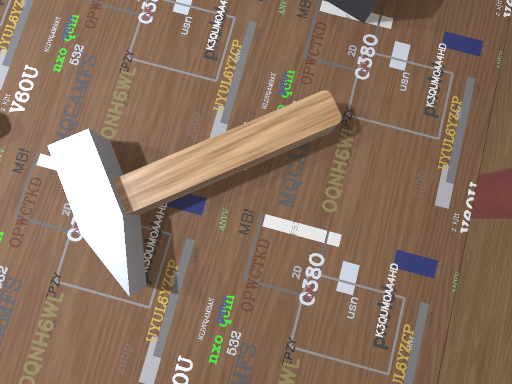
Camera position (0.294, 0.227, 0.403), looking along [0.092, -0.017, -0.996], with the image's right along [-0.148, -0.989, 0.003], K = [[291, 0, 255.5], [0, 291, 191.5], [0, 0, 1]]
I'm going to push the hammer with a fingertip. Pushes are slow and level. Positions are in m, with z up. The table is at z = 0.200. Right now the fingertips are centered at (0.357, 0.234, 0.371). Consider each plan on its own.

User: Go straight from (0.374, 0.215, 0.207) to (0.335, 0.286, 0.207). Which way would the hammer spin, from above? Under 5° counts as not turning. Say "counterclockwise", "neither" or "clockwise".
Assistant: clockwise

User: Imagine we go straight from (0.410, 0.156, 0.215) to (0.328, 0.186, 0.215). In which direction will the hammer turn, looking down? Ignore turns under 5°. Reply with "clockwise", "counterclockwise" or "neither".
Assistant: clockwise

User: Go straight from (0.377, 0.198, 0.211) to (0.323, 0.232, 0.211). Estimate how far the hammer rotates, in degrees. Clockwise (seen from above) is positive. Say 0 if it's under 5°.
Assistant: 24
